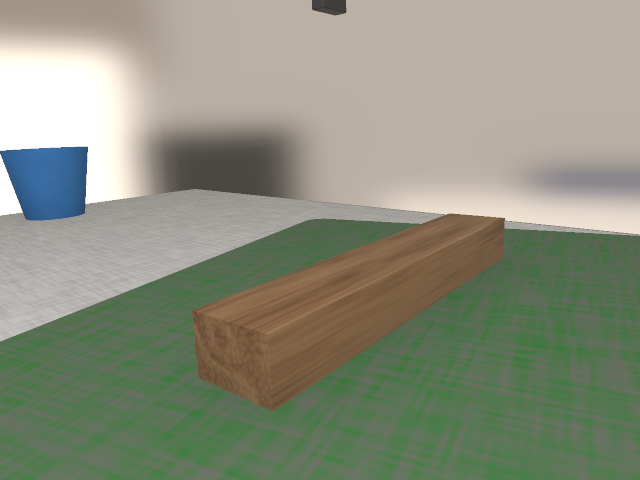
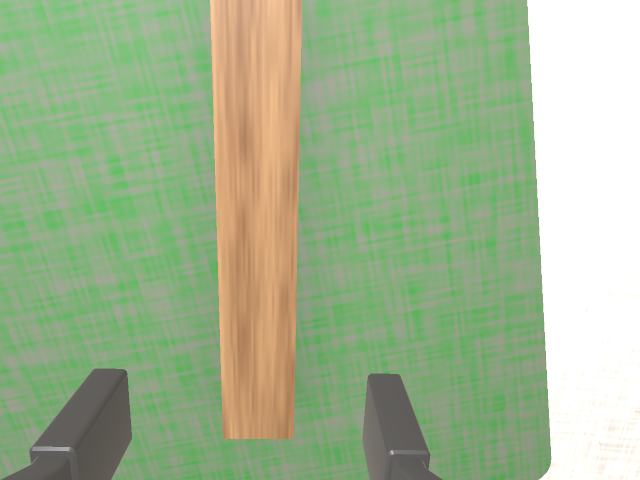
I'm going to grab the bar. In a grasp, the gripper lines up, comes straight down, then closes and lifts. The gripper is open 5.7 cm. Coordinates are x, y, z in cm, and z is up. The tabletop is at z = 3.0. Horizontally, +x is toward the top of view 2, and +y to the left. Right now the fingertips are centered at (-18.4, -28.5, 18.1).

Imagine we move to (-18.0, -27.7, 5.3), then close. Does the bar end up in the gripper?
Yes.

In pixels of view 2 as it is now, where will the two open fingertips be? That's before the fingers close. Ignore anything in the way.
(203, 243) and (316, 247)

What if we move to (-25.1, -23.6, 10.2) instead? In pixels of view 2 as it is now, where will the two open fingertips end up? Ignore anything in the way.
(97, 431) and (228, 432)

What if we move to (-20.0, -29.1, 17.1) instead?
(172, 433) and (379, 435)

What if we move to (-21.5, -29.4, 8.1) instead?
(232, 331) and (354, 334)
